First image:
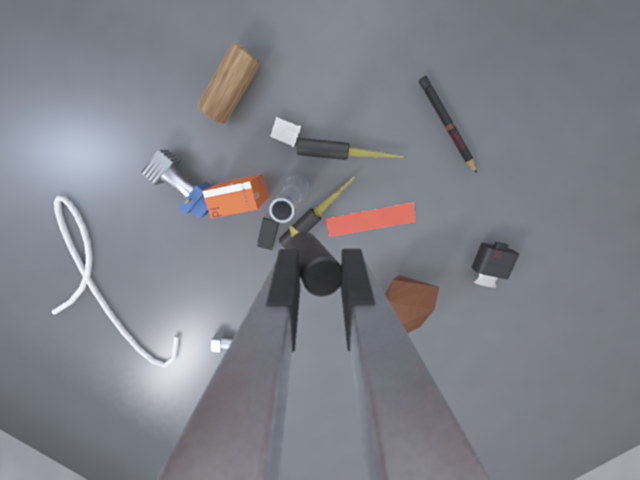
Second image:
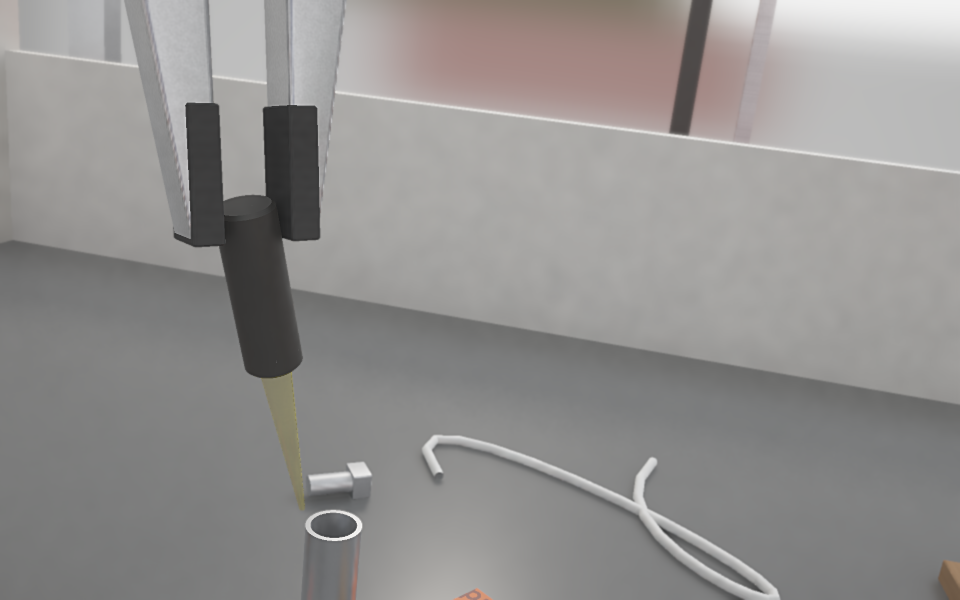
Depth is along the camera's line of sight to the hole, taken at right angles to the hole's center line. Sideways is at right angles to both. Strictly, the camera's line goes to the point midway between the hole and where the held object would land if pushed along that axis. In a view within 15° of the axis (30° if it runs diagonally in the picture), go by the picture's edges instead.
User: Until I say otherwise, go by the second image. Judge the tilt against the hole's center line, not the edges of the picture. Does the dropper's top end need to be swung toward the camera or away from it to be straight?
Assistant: The top end needs to be swung away from the camera.
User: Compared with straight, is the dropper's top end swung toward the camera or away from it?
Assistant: The top end is swung toward the camera.
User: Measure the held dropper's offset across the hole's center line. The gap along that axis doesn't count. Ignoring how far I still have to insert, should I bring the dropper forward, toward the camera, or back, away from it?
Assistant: I should bring it forward.
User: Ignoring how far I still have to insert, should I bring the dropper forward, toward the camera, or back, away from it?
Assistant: I should bring it forward.
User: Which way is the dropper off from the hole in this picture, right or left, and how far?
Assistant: Left, 9.6 mm
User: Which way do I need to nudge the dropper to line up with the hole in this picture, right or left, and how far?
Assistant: Right, 9.6 mm
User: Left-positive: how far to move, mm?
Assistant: -9.6 mm
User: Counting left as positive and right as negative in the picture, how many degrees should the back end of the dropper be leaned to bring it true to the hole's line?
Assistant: -11°
